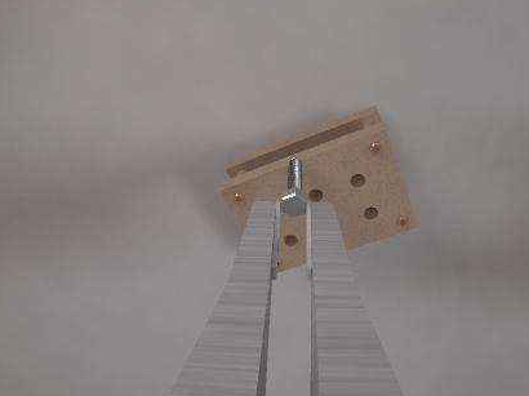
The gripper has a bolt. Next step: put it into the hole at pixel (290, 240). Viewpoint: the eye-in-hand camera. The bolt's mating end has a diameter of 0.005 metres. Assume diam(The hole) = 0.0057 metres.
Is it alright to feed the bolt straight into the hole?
Not yet. Move the bolt 1 mm left and 37 mm away from the camera. Then push it straight in.

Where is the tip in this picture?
(295, 163)

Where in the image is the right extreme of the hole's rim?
(297, 240)

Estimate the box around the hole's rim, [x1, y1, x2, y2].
[283, 234, 297, 246]

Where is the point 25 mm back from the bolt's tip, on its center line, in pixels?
(294, 200)

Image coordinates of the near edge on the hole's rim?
(290, 234)

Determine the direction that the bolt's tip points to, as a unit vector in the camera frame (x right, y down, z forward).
[0.06, -0.56, 0.83]

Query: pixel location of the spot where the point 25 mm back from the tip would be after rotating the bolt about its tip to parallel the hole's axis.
(295, 201)

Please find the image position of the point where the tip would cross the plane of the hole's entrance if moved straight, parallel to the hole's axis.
(295, 158)
